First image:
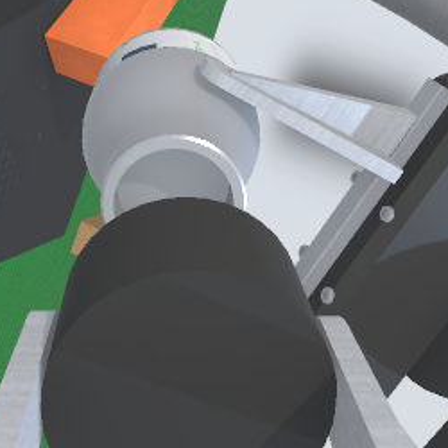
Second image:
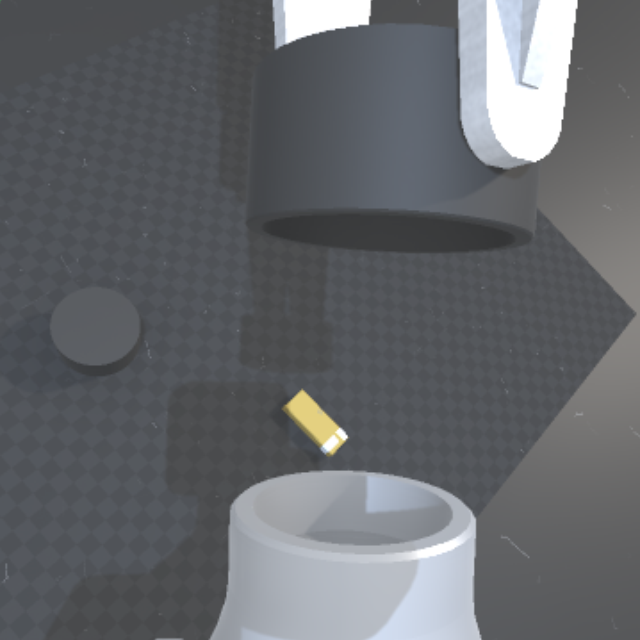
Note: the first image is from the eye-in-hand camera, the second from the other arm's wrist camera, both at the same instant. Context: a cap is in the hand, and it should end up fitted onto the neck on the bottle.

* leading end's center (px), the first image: (182, 305)
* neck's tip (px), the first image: (173, 204)
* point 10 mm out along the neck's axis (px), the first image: (174, 226)
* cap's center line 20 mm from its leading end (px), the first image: (190, 398)
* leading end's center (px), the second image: (385, 237)
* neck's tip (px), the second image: (351, 503)
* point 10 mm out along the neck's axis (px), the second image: (354, 440)
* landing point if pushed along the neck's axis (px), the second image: (376, 501)
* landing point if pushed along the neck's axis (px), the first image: (177, 190)
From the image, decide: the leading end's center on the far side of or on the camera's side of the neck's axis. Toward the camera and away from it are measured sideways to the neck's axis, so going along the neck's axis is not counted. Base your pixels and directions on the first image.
camera's side
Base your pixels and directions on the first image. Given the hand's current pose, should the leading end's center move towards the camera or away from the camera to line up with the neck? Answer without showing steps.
away
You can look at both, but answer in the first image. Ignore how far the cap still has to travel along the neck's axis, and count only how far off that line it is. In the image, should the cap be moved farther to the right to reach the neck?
No
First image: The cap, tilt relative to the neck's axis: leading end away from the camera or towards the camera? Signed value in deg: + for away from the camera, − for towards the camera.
1.5
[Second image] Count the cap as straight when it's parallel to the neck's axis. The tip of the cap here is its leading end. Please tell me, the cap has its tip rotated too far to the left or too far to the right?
Too far to the left.
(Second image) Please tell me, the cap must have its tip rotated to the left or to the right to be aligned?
To the right.
